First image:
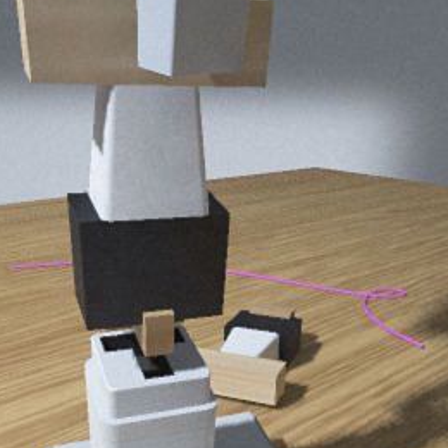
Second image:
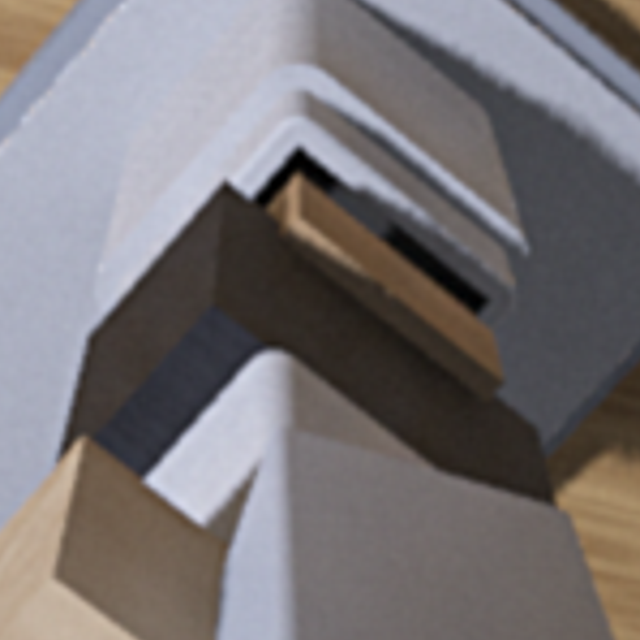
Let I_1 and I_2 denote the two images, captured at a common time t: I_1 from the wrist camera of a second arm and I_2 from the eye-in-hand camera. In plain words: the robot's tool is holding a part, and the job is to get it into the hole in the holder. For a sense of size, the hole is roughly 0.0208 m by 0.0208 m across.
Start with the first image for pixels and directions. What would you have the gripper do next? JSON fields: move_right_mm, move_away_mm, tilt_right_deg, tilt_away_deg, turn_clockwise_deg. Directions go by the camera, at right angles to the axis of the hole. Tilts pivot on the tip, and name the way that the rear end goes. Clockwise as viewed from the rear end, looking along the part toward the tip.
{"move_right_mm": 0.1, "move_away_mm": 0.0, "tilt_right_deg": 0, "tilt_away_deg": 0, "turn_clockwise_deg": 0}
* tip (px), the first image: [148, 333]
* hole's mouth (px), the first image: [149, 353]
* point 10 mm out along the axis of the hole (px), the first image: [149, 318]
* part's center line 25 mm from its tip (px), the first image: [148, 235]
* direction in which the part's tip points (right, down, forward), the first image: [-0.08, 0.81, 0.58]
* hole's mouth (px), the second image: [313, 314]
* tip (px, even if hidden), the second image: [313, 342]
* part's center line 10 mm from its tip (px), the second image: [314, 395]
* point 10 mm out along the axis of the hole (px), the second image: [314, 364]
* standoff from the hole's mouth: 6 mm
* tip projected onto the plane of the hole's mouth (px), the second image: [312, 313]
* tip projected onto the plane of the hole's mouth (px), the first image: [148, 353]
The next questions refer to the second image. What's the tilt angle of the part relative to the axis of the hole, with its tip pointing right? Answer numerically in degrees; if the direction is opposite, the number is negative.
0
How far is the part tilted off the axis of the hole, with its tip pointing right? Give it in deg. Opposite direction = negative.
0
